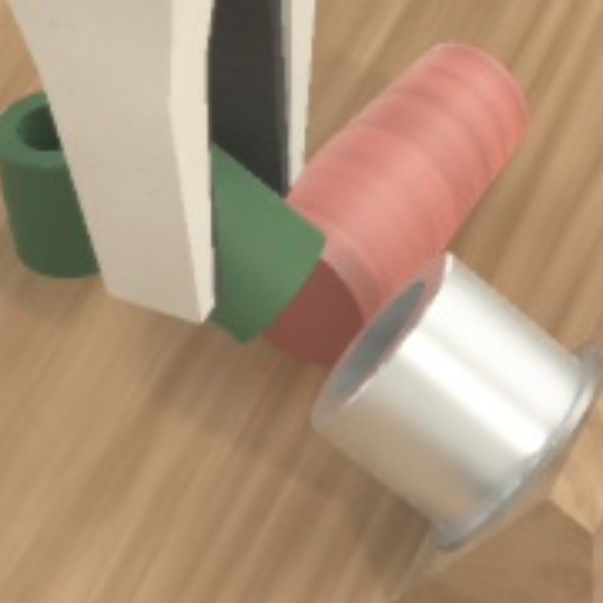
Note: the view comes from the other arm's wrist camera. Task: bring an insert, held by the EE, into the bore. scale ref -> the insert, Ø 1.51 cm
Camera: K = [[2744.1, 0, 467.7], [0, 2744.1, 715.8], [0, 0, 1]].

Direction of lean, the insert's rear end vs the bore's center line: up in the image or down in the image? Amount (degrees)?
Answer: 0°
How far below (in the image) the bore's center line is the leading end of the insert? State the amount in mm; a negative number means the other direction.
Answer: 2.4
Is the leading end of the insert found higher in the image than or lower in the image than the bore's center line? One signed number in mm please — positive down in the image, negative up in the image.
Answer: 2.4
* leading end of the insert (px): (282, 288)
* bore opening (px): (378, 337)
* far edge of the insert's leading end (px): (272, 280)
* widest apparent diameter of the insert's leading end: 138 px
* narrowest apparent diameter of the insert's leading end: 26 px
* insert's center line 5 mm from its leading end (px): (246, 260)
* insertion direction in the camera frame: [0.76, 0.59, 0.29]
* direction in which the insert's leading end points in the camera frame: [0.75, 0.57, 0.33]
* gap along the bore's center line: 11.1 mm
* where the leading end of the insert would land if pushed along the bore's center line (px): (360, 352)
